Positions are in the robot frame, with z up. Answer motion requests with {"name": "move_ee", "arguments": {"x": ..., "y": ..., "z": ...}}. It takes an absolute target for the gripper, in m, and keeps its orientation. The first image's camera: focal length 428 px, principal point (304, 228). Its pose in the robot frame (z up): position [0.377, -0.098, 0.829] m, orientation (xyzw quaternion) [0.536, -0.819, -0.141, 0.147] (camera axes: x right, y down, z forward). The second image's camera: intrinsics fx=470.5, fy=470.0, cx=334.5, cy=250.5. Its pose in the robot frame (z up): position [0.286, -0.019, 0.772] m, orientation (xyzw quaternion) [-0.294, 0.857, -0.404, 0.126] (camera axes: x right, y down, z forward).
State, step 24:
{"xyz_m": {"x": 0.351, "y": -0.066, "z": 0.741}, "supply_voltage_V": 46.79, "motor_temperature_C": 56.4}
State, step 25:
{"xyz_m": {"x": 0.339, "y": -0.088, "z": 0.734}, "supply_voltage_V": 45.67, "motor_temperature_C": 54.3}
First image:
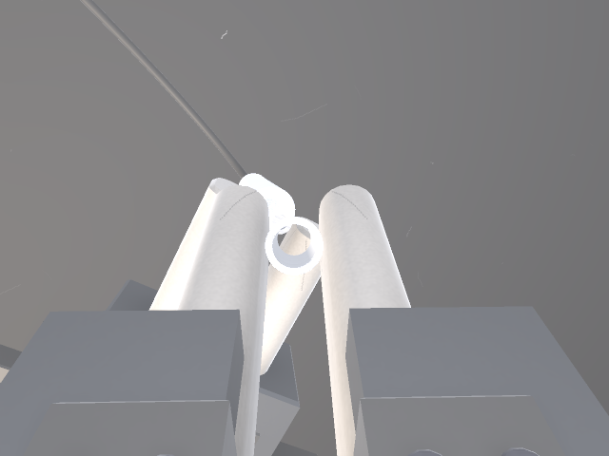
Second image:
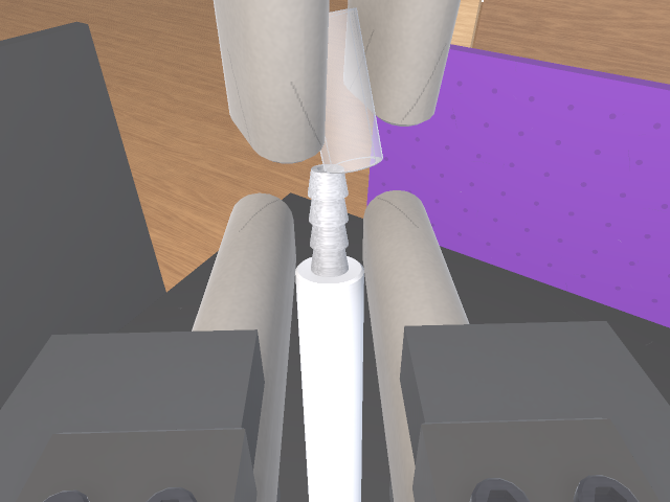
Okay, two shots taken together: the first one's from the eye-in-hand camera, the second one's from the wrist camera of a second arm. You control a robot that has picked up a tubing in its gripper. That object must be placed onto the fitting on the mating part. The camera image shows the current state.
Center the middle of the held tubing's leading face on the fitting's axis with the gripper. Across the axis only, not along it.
{"name": "move_ee", "arguments": {"x": 0.344, "y": -0.086, "z": 0.733}}
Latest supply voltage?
45.67 V
